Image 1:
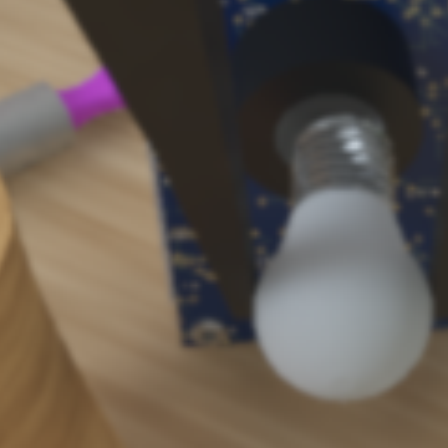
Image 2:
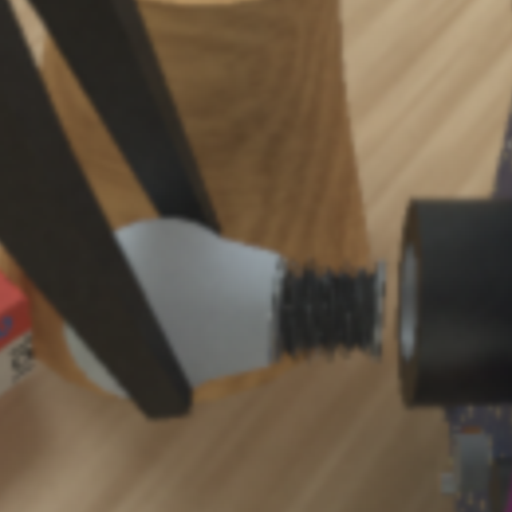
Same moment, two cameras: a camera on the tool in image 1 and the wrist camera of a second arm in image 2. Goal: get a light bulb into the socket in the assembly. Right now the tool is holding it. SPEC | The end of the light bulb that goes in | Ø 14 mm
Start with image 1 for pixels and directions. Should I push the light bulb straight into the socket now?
No. Tilt the light bulb's back end 5.3 degrees right and 2.9 degrees towards the camera, pivoting on its leading end. Shift the light bulb 1.8 mm left. Then push it straight in.
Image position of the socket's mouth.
(329, 136)
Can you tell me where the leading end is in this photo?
(343, 149)
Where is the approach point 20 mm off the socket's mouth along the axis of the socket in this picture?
(341, 237)
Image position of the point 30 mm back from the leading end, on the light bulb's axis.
(343, 320)
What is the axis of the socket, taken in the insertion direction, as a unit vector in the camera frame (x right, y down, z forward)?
[-0.09, -0.75, 0.66]
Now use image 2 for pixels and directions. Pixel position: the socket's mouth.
(408, 301)
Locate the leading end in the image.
(383, 310)
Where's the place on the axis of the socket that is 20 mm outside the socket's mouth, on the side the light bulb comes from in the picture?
(253, 305)
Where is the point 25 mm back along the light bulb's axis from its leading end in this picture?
(187, 308)
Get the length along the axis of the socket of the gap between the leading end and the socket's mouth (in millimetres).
3.4 mm
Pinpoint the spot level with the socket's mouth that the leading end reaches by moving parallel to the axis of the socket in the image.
(409, 310)
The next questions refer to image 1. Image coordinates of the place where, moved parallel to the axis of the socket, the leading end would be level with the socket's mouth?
(341, 132)
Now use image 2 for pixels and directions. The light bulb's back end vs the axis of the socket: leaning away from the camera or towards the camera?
away
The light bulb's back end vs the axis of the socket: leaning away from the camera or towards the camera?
away
